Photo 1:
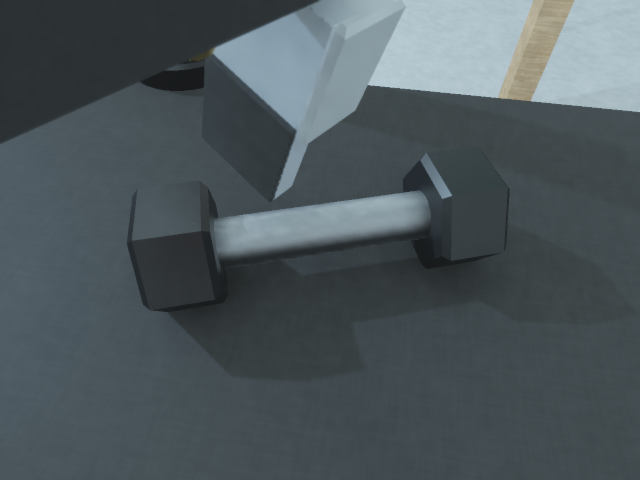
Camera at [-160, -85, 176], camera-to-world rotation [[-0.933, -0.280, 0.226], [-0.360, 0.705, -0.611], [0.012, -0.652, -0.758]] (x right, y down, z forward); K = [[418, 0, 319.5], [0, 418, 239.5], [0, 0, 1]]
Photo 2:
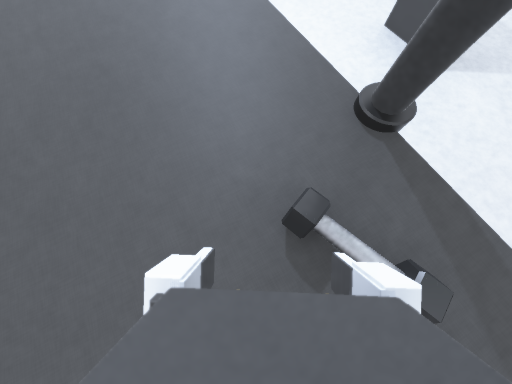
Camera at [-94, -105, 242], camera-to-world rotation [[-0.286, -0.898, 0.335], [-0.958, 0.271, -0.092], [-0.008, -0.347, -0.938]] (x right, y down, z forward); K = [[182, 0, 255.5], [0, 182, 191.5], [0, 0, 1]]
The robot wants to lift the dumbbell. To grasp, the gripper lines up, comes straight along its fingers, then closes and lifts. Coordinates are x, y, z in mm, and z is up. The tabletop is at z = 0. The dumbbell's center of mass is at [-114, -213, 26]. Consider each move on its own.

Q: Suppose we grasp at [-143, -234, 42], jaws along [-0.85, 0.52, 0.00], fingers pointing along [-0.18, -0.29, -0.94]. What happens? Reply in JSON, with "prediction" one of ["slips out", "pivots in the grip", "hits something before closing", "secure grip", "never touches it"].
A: {"prediction": "slips out"}

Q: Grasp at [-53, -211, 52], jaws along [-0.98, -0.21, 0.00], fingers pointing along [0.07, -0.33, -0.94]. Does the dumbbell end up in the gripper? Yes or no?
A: No
